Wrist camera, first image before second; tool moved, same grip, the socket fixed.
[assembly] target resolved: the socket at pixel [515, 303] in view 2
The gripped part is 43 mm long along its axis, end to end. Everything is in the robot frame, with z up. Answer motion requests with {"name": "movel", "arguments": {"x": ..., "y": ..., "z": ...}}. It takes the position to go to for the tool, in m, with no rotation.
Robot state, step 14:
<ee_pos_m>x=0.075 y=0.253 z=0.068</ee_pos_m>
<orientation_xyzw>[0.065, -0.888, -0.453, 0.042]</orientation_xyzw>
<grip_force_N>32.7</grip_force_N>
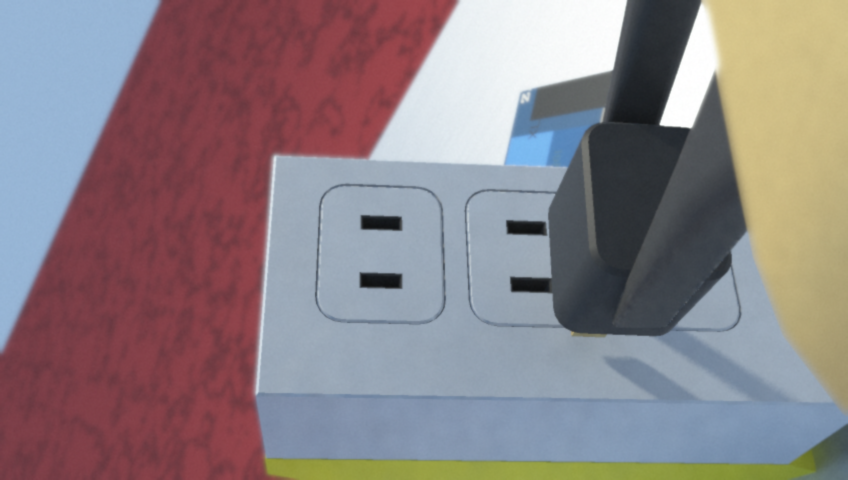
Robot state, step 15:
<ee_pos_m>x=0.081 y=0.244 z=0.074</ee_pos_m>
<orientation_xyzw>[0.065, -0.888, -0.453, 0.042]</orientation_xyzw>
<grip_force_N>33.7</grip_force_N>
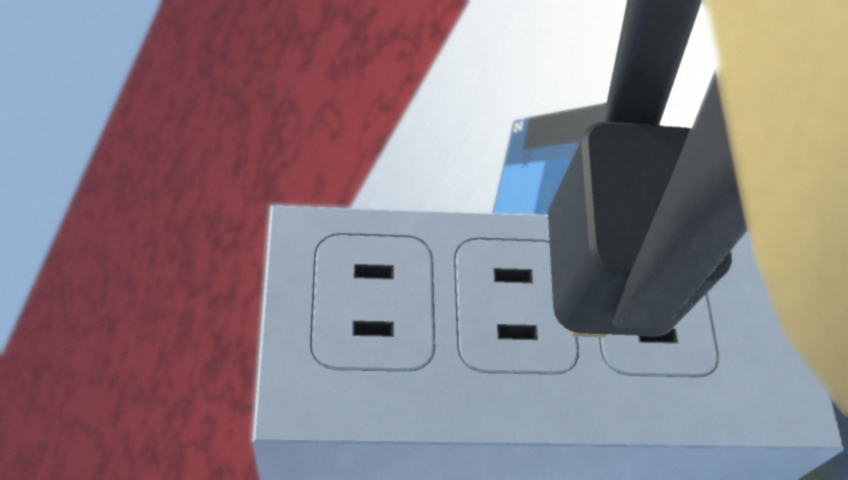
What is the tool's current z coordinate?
0.074
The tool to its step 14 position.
{"name": "movel", "arguments": {"x": 0.075, "y": 0.253, "z": 0.068}}
